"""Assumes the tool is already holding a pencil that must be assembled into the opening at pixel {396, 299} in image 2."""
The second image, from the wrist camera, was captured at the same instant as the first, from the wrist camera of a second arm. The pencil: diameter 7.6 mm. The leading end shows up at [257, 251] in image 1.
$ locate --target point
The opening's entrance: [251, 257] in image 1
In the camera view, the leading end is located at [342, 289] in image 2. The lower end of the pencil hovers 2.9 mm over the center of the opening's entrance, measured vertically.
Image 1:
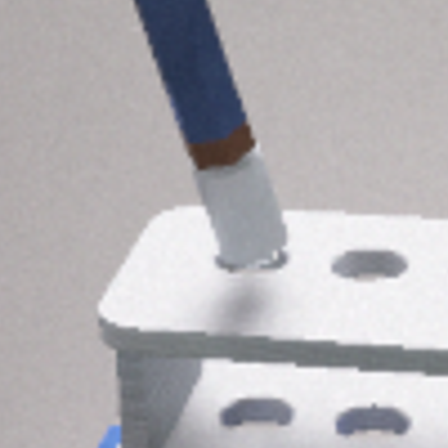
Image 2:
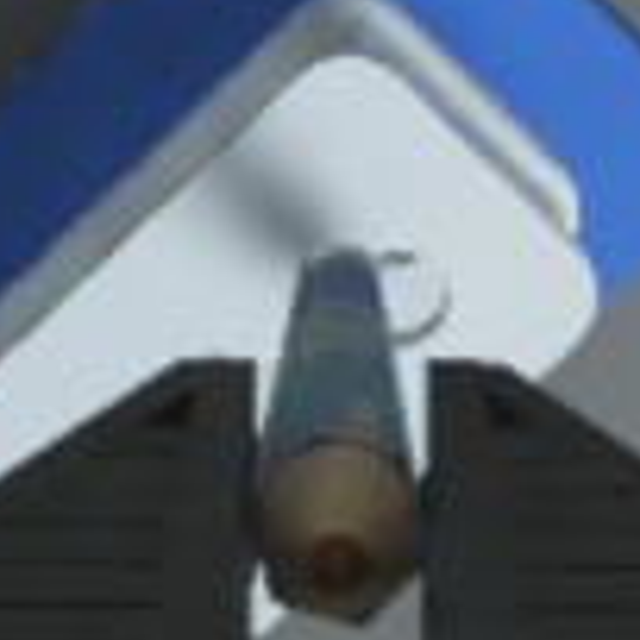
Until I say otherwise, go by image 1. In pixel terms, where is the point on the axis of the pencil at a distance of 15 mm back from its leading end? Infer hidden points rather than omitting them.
[217, 136]
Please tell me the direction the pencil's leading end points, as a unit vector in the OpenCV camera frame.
[0.29, 0.81, 0.52]
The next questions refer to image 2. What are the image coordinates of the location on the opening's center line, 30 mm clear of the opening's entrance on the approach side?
[401, 454]
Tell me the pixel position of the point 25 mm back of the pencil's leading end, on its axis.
[341, 315]
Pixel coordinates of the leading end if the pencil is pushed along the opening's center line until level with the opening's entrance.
[342, 276]
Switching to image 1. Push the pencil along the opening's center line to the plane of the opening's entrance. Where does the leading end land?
[258, 275]
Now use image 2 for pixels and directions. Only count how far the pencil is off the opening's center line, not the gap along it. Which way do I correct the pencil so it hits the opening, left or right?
right
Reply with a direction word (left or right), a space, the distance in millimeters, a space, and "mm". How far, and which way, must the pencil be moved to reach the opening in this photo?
right 4.4 mm
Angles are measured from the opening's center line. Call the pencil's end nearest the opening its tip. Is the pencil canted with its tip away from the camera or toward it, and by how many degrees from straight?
Tip away from the camera, 17°
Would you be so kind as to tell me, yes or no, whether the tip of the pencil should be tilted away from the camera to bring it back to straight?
No
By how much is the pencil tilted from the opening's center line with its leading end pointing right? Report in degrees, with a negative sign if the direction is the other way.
0
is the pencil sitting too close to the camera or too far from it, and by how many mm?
too close to the camera, 2.0 mm
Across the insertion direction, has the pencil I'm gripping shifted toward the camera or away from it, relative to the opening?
It has shifted toward the camera.
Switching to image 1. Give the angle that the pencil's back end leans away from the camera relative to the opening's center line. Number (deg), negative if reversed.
-9
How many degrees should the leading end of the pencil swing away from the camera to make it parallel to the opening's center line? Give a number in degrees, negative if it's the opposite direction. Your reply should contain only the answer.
-9
